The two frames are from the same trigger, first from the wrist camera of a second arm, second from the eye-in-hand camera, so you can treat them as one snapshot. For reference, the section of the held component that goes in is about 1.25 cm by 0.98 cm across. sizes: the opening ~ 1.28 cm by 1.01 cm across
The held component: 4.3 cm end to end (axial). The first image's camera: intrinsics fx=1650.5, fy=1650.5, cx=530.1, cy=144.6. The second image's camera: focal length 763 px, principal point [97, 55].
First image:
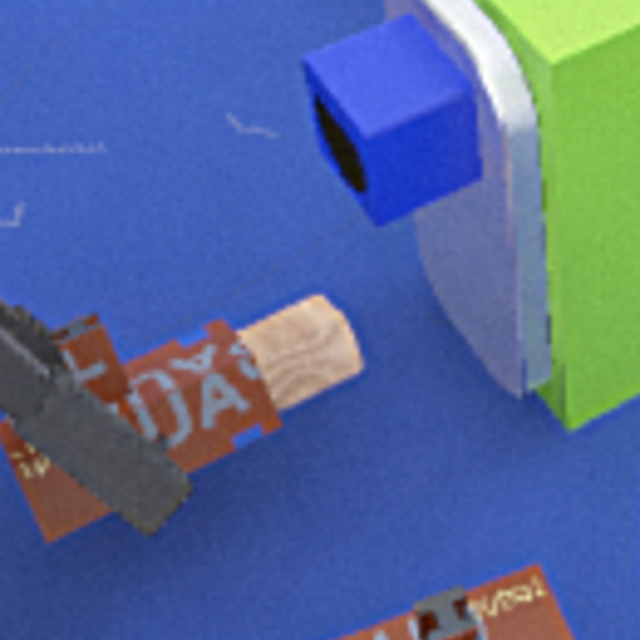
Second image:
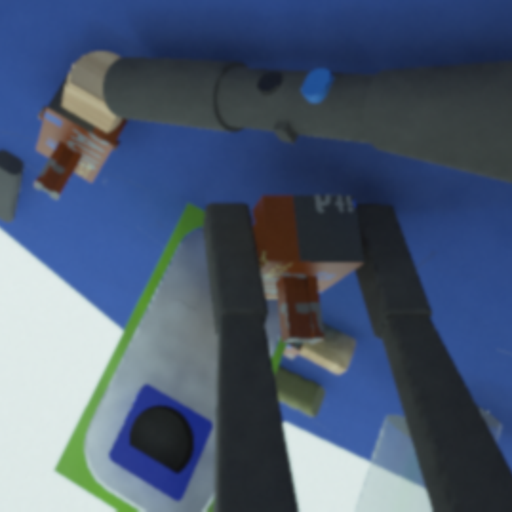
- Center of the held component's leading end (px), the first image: [340, 328]
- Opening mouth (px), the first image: [340, 143]
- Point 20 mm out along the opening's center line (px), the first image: [177, 215]
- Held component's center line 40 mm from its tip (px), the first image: [47, 469]
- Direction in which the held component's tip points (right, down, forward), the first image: [0.86, -0.40, 0.33]
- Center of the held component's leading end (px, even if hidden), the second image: [259, 281]
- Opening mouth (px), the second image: [161, 440]
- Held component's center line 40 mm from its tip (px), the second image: [306, 233]
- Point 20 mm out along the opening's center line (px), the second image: [170, 440]
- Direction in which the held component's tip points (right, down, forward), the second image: [0.00, 0.46, 0.89]
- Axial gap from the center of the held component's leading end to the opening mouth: 2.9 mm
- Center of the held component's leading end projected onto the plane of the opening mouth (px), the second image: [256, 283]
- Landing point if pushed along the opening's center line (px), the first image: [359, 318]
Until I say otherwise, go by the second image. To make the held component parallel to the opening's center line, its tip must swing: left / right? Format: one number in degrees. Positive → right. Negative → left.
0
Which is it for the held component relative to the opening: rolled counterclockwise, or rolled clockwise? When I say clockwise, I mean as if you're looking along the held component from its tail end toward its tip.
Counterclockwise
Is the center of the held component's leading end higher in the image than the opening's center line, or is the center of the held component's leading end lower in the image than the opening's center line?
Higher
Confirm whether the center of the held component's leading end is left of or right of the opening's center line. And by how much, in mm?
Right, 21.3 mm
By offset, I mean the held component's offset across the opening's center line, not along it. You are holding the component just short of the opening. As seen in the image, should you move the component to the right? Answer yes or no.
No
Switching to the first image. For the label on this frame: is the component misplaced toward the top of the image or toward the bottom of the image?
Bottom
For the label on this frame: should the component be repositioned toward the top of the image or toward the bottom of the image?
Top
